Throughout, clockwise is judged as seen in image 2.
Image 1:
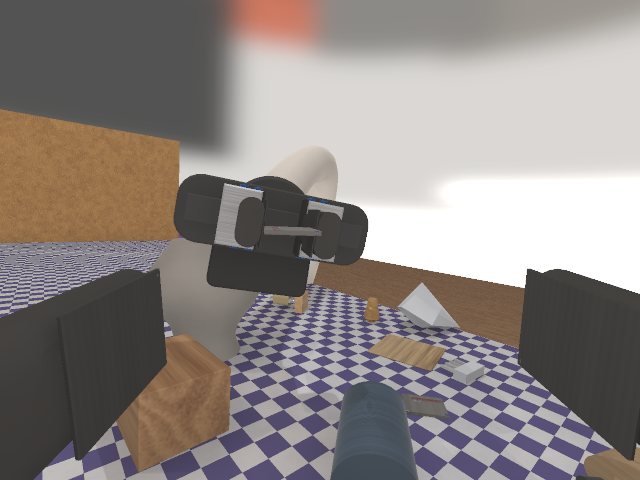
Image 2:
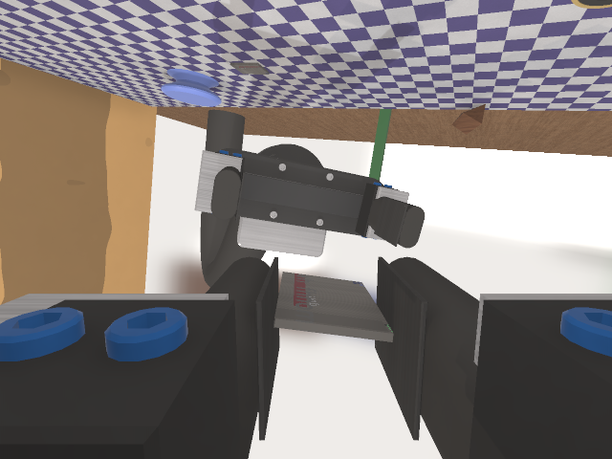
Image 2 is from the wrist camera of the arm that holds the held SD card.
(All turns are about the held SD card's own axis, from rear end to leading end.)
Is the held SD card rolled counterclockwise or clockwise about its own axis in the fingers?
clockwise
